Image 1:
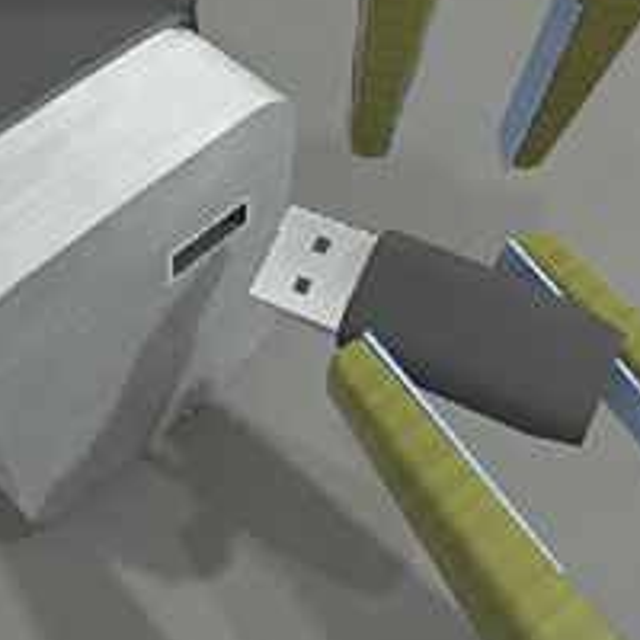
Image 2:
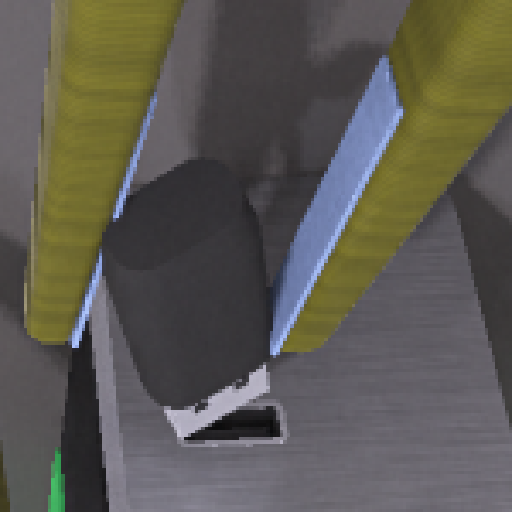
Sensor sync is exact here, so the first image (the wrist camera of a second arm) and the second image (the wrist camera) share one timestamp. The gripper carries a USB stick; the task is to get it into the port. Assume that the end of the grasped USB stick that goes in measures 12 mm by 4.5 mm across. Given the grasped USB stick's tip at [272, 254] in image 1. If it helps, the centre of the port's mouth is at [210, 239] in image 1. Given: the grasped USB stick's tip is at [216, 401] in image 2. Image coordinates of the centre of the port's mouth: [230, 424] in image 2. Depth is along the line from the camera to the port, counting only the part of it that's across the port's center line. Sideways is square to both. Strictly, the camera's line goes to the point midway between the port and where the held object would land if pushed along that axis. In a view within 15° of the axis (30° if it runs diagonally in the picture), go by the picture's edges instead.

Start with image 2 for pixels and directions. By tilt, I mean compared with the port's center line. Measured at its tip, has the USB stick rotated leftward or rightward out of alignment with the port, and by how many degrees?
Rightward, 12°
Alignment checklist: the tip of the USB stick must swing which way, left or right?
left
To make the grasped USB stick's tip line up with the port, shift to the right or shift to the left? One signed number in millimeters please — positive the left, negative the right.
-2
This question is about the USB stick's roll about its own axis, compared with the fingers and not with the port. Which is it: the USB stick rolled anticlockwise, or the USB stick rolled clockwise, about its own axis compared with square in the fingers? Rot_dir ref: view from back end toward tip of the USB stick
anticlockwise
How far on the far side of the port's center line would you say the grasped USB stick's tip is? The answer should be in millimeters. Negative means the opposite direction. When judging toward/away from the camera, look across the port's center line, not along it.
-2
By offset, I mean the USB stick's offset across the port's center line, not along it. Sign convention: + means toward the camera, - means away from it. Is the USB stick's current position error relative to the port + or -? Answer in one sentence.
The error is +.
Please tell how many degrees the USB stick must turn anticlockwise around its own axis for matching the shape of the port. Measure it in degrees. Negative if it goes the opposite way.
-22
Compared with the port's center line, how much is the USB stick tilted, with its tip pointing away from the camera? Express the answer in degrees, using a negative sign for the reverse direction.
13
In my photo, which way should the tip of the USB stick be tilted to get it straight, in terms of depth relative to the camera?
Toward the camera
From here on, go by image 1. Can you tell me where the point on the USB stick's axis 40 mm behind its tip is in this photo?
[592, 385]
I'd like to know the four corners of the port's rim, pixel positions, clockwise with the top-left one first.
[172, 256], [246, 199], [245, 223], [173, 278]
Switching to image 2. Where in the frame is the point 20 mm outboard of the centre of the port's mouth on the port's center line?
[261, 326]
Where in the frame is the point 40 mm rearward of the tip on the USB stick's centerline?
[173, 222]
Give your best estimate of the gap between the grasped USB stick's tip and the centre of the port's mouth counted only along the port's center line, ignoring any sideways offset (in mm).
7 mm
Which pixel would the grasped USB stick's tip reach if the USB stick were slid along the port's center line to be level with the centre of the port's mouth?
[207, 434]
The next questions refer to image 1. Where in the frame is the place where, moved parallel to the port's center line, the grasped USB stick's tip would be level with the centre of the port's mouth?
[228, 218]
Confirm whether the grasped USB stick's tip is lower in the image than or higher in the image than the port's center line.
higher
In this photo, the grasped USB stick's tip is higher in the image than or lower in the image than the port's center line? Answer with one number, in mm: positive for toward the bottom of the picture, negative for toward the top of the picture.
-3
